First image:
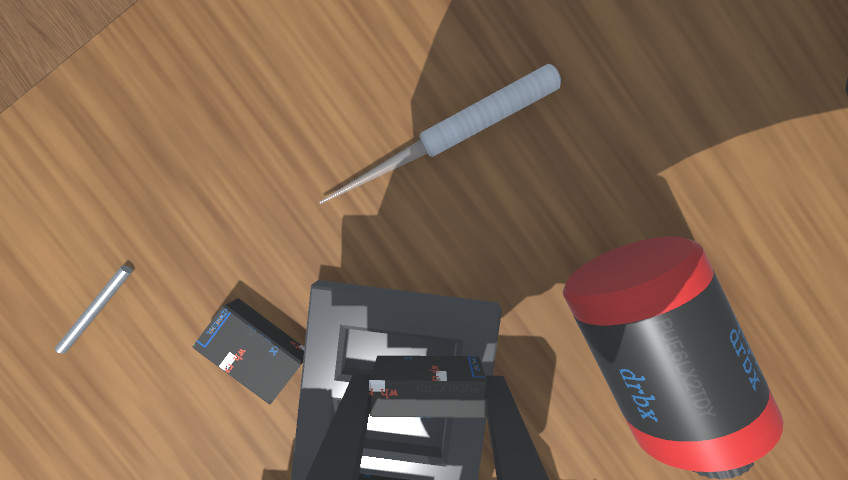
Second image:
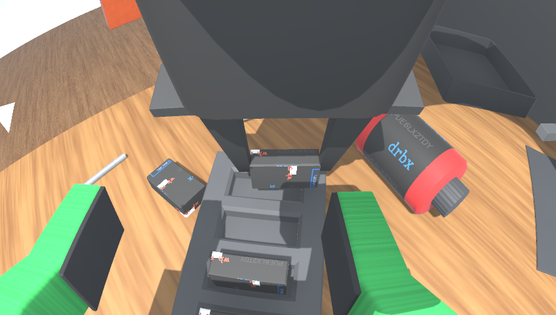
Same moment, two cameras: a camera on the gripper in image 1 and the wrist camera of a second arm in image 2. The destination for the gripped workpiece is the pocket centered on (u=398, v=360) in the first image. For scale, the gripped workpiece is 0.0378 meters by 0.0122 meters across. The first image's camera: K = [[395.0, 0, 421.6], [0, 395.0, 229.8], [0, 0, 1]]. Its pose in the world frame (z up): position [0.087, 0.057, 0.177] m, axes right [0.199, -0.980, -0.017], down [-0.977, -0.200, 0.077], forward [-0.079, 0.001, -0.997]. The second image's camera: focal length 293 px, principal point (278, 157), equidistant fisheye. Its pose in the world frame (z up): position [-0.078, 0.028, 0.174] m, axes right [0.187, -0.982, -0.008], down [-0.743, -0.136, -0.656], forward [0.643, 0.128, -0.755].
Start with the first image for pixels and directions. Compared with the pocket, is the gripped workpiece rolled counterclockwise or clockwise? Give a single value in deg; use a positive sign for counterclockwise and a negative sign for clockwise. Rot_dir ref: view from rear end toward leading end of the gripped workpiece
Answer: 7

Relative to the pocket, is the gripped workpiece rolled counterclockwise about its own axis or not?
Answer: Yes

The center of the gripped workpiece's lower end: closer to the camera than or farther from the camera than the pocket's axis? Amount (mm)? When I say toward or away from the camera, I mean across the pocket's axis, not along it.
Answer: Farther, 0.5 mm

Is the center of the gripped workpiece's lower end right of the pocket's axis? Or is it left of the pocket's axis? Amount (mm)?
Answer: Right, 11.6 mm

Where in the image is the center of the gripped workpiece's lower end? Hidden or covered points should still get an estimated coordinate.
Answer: (427, 370)

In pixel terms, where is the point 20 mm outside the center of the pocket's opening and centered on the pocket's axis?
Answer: (393, 384)

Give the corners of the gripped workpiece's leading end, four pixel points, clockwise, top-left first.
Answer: (379, 356), (476, 357), (476, 385), (379, 384)

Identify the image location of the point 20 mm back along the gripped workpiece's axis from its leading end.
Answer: (427, 397)

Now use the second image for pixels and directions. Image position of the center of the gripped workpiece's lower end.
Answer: (284, 180)

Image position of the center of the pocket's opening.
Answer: (265, 184)

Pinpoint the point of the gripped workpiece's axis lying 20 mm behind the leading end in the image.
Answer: (284, 158)

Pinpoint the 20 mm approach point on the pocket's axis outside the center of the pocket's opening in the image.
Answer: (264, 163)

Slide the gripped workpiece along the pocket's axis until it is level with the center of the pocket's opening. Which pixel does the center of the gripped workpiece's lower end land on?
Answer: (284, 186)

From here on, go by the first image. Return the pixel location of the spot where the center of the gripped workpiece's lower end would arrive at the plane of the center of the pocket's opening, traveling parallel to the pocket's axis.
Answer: (428, 364)
